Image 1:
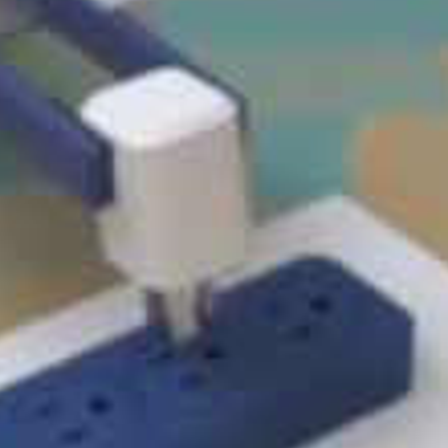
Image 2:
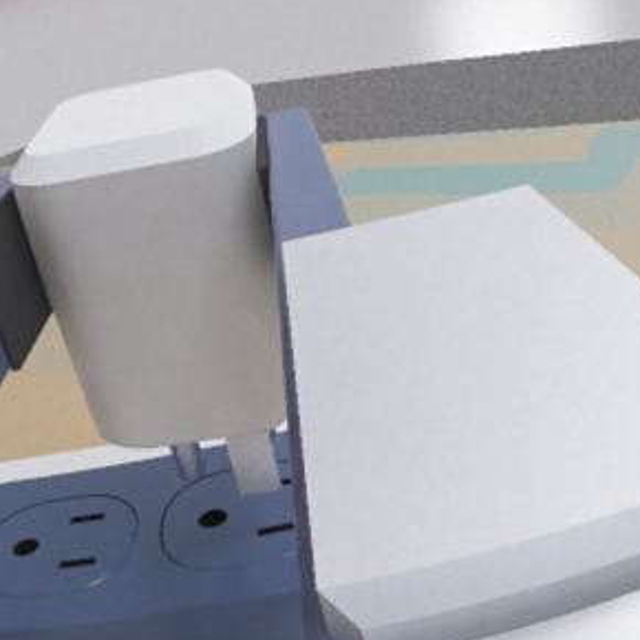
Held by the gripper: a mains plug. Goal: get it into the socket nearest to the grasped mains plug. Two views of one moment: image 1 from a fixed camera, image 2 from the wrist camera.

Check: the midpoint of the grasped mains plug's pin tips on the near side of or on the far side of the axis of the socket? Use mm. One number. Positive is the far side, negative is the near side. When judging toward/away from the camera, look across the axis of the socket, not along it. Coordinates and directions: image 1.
2

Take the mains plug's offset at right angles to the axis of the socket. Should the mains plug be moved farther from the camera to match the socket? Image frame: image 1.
No

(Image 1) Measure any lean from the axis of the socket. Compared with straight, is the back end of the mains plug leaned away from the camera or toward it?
Away from the camera

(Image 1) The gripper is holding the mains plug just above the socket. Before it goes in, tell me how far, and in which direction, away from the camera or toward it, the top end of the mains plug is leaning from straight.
4 degrees, away from the camera

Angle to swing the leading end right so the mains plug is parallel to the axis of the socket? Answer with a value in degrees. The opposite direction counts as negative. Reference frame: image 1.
-6

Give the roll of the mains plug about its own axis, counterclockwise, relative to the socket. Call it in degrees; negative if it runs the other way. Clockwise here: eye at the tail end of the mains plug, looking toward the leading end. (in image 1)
-3
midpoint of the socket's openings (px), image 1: (194, 362)
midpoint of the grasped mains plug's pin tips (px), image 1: (188, 320)
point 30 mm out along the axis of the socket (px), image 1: (193, 263)
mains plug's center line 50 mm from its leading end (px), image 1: (163, 142)
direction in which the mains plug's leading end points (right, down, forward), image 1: [0.07, 0.85, 0.53]
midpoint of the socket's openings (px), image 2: (246, 511)
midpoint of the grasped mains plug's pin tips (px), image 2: (229, 468)
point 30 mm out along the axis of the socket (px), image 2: (200, 365)
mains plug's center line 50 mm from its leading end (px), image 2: (153, 188)
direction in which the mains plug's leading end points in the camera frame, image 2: [0.18, 0.92, 0.34]
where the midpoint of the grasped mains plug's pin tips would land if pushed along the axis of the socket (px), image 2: (245, 521)
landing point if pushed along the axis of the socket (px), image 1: (189, 357)

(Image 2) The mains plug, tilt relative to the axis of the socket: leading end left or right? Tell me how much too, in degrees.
left, 1°
